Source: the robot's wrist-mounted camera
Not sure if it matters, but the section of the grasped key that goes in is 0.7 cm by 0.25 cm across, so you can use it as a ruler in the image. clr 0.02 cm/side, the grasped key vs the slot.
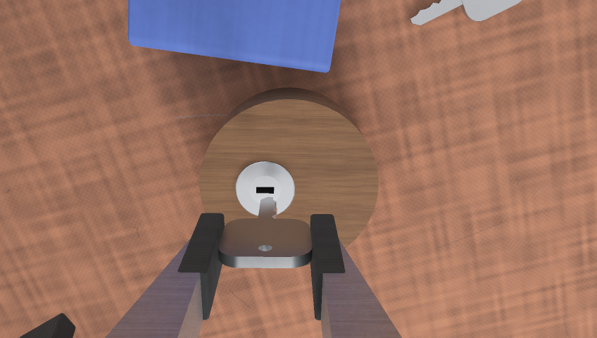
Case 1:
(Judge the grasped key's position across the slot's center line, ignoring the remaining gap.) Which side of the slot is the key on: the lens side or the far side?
the lens side

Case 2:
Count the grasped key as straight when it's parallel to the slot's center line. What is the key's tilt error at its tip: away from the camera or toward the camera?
The tip is off by 2° away from the camera.

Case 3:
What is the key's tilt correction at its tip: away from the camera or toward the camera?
The tip needs 2° toward the camera.

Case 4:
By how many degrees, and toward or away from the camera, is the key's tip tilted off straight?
2 degrees, away from the camera.

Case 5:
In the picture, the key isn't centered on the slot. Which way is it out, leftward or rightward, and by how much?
Rightward, 2.4 mm

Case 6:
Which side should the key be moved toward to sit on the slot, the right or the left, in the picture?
left

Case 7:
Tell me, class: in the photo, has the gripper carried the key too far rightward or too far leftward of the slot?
It has carried it too far rightward.
